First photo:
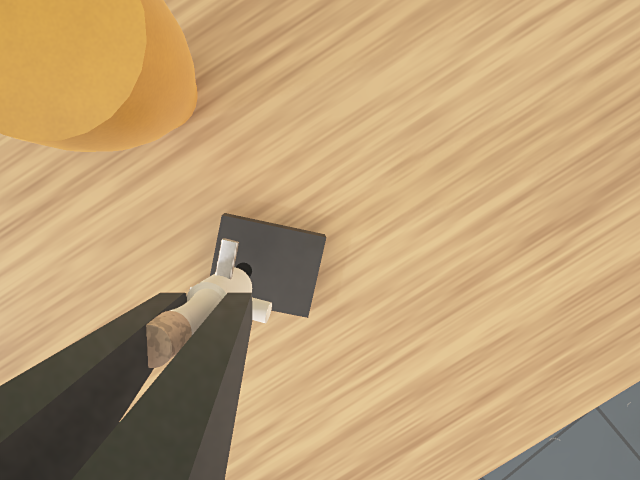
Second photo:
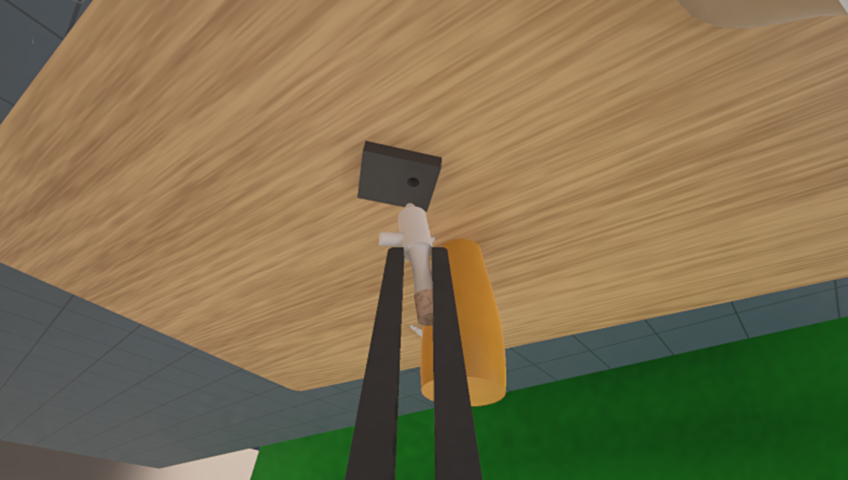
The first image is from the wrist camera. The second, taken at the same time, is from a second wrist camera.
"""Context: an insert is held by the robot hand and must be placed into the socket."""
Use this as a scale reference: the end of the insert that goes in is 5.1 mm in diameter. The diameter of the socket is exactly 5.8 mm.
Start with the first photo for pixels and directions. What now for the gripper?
Swing the insert's back end 11.8° right, pivoting on its leading end. Then push it straight in.
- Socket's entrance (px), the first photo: (243, 271)
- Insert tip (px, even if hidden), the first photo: (239, 282)
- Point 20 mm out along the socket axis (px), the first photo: (236, 285)
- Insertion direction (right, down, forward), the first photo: [-0.05, -0.16, 0.99]
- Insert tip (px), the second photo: (409, 206)
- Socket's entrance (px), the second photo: (413, 182)
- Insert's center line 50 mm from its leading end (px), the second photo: (428, 306)
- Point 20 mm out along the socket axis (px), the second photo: (409, 212)
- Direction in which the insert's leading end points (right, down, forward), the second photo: [-0.15, -0.75, 0.65]
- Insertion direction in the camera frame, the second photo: [0.05, -0.75, 0.66]
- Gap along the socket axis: 15.9 mm
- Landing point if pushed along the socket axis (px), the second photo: (412, 182)
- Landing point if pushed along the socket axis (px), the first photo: (244, 270)
